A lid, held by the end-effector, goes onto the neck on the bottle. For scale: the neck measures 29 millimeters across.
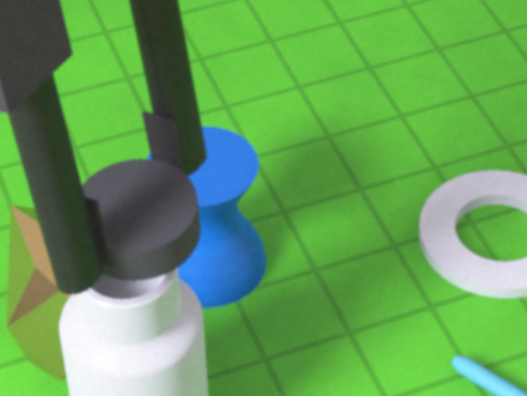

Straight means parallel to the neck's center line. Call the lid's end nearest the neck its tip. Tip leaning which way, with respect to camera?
Away from the camera.

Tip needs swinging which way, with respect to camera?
Toward the camera.

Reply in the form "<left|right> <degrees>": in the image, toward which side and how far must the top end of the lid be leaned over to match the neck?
right 2

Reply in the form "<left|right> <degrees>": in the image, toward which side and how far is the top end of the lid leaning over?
left 2

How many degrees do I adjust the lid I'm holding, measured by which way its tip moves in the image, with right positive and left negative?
-2°

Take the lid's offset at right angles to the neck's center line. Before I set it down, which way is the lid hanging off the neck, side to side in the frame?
Right

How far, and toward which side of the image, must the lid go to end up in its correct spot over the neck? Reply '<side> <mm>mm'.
left 5mm

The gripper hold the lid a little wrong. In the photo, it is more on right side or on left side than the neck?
Right side

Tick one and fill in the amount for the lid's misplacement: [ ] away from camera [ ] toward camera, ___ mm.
Away from camera, 2 mm

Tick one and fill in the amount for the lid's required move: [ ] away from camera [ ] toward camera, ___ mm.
Toward camera, 2 mm

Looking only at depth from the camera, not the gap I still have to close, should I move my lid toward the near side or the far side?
Toward the near side.
